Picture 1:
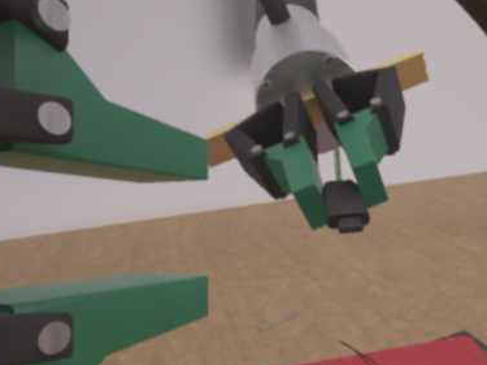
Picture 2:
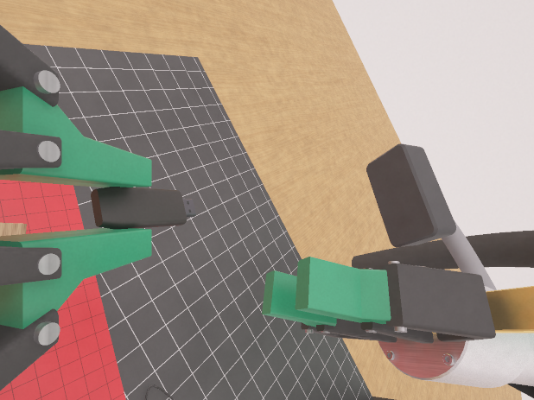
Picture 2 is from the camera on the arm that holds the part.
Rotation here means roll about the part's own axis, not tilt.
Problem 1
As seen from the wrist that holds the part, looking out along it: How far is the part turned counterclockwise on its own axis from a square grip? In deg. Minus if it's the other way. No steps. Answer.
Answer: +19

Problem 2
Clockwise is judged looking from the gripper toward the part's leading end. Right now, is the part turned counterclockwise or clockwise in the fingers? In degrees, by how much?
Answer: Counterclockwise, 19 deg

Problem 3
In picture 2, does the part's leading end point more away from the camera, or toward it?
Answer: Away
